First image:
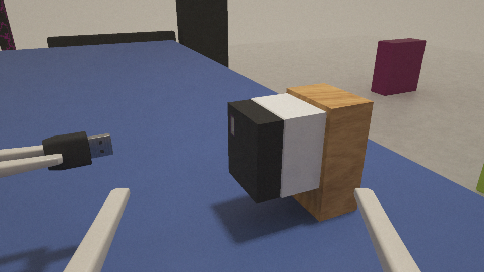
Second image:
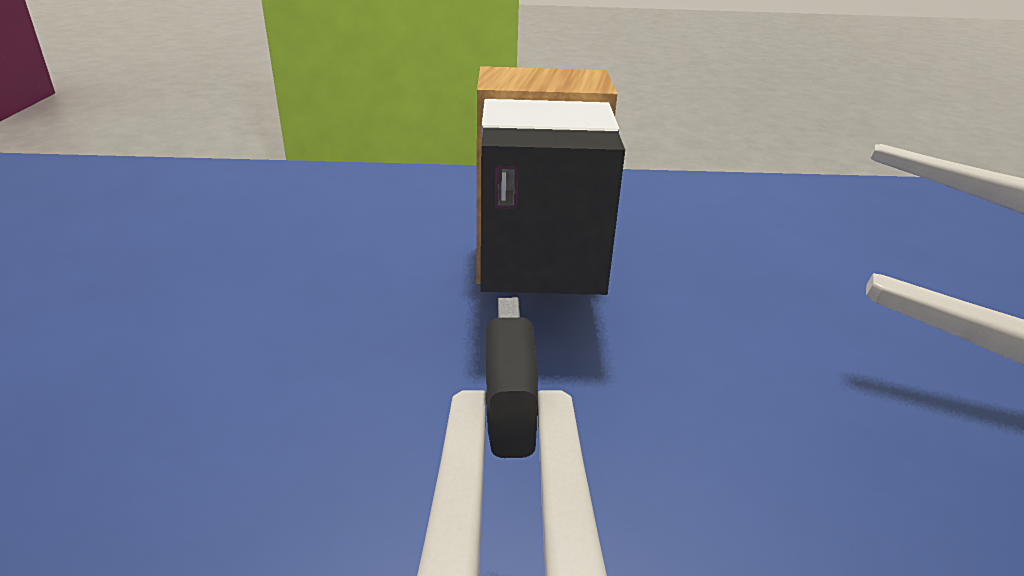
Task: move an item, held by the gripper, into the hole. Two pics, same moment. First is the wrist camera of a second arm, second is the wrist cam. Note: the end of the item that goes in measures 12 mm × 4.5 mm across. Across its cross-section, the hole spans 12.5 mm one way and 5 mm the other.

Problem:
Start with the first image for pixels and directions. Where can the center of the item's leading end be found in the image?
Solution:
[111, 143]

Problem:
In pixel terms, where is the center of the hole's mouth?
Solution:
[232, 125]

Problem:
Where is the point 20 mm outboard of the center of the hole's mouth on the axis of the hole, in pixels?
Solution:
[203, 130]

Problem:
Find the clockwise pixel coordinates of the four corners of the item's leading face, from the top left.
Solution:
[109, 132], [110, 135], [113, 154], [112, 151]

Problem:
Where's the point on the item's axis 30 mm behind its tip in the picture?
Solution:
[53, 154]

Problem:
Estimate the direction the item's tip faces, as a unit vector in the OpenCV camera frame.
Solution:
[0.89, -0.18, 0.41]

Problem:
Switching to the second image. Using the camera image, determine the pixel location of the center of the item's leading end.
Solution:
[508, 319]

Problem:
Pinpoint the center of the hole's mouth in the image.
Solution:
[506, 187]

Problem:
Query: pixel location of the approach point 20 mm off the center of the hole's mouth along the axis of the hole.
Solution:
[506, 215]

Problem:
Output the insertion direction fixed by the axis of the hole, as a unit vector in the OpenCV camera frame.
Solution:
[0.00, -0.53, 0.85]

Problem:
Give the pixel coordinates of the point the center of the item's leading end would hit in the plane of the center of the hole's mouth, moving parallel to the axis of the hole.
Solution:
[509, 182]

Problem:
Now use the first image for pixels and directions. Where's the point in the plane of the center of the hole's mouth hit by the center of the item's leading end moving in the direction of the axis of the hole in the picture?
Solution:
[233, 123]

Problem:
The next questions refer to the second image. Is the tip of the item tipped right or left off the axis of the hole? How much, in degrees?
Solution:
left, 2°

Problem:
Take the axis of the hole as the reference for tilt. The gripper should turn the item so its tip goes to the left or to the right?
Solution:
So the tip goes to the right.

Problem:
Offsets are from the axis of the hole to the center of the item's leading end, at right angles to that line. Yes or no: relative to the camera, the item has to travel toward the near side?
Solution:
No

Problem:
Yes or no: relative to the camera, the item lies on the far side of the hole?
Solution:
No

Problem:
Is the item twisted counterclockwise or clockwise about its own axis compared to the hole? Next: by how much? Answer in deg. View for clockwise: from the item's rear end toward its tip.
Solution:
counterclockwise, 2°

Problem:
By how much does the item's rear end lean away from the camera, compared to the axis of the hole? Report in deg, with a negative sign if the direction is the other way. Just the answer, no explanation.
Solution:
0

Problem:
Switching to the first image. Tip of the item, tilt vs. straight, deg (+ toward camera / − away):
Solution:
-2°

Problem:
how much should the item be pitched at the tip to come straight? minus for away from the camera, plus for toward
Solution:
+2°
